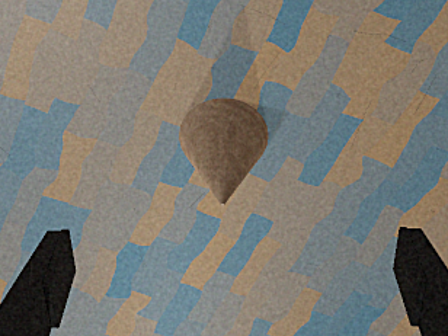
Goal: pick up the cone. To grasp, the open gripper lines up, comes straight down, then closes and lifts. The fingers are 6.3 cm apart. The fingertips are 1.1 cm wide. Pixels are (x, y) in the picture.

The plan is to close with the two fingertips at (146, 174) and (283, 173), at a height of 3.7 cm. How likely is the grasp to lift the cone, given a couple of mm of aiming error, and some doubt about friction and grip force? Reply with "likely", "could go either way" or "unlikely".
likely
